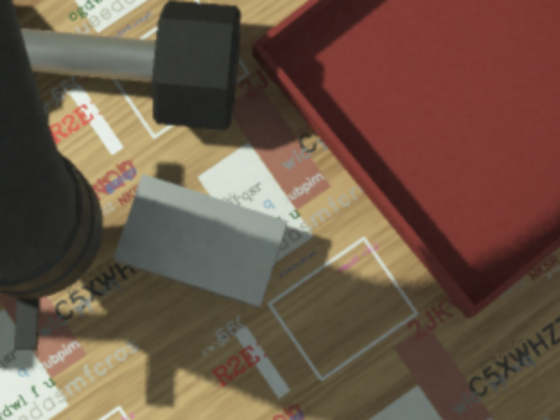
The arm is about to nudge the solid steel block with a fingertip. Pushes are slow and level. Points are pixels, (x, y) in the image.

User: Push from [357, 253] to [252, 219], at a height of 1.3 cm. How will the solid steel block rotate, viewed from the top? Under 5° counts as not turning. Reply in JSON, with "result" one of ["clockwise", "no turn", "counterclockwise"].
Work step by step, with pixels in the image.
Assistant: In the image, it goes mostly left.
The center of mass is at [201, 242].
The push's line passes above the center of mass.
Pushing left, above the center of mass, turns it counterclockwise.
Answer: {"result": "counterclockwise"}
